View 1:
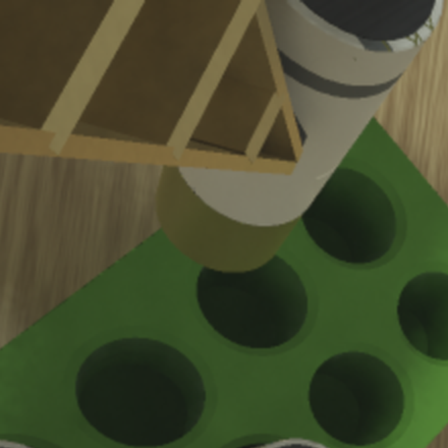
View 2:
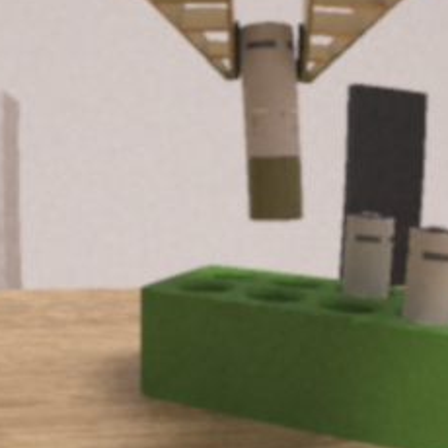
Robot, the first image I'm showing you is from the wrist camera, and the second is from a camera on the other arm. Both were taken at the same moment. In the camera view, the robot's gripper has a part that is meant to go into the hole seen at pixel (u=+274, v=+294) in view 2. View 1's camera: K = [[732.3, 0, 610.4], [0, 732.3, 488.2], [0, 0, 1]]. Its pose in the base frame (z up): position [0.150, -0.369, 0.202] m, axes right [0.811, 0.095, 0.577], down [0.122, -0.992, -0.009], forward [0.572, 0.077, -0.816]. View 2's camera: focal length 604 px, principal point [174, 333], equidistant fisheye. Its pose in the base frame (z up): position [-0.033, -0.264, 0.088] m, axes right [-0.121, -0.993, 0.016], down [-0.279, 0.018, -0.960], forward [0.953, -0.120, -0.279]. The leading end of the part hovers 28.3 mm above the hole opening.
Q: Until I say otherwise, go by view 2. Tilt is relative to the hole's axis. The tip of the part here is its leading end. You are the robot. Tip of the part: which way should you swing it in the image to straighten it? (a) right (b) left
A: b

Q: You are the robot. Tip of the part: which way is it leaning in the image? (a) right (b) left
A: a

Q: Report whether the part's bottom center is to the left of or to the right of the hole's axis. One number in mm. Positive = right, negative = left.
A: -0.6

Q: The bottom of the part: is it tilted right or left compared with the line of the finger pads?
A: right

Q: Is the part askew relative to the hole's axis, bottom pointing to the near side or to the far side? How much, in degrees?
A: 0°

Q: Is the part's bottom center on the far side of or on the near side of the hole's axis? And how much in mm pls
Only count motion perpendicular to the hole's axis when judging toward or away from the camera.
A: near side, 10.9 mm

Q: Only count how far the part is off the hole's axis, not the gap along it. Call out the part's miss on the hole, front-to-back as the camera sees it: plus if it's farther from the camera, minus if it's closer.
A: -10.9 mm
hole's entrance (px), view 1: [255, 295]
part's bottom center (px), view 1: [221, 216]
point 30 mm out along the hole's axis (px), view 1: [288, 255]
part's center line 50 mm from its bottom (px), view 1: [305, 40]
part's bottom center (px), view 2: [276, 219]
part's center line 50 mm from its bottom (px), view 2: [268, 70]
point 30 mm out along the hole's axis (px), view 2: [278, 211]
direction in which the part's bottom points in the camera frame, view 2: [0.06, 0.96, 0.26]
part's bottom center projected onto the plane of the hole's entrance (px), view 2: [272, 301]
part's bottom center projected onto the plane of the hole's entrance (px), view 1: [200, 262]

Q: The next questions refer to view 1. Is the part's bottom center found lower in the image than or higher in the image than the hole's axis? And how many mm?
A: higher, 4.8 mm

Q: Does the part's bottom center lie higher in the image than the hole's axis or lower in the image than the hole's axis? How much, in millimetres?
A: higher, 4.8 mm
